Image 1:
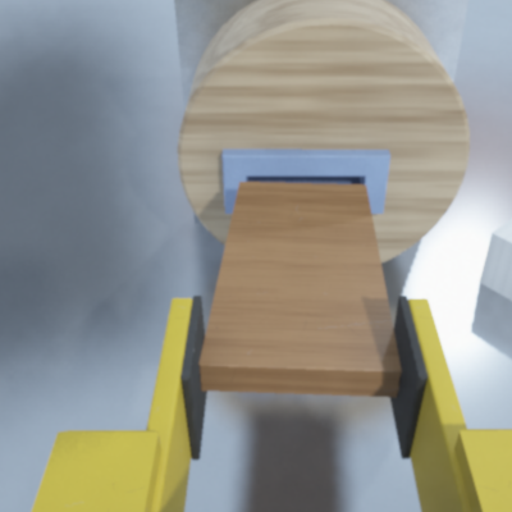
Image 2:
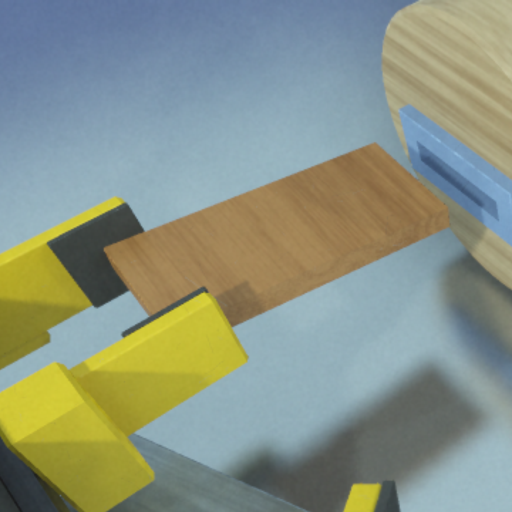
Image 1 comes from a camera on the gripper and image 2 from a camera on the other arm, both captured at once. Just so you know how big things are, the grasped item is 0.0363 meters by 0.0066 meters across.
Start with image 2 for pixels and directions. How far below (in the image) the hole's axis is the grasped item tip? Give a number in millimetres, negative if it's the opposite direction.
-5.4
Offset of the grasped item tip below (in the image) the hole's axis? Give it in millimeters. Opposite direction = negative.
-5.4
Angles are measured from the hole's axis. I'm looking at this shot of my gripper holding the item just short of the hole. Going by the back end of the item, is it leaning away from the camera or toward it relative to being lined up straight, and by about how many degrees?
Toward the camera, 2°
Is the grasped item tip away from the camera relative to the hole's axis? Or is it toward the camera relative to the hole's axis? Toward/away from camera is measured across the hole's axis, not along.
toward
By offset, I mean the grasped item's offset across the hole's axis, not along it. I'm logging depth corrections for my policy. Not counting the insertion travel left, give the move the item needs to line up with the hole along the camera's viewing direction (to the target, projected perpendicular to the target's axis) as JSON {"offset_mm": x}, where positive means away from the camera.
{"offset_mm": 2.9}
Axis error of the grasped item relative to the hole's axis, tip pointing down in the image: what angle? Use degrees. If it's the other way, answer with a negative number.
+6
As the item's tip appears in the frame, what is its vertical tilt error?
Tip tilted down
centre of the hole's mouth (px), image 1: (305, 186)
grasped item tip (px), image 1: (302, 193)
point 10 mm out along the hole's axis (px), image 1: (306, 203)
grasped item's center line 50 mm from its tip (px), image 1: (300, 295)
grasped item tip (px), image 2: (412, 183)
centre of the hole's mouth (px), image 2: (457, 180)
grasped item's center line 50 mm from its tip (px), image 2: (242, 255)
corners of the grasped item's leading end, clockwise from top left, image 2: (375, 141), (448, 207), (450, 226), (378, 161)
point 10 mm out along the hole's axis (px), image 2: (429, 196)
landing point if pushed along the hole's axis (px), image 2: (450, 161)
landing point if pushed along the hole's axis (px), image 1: (300, 169)
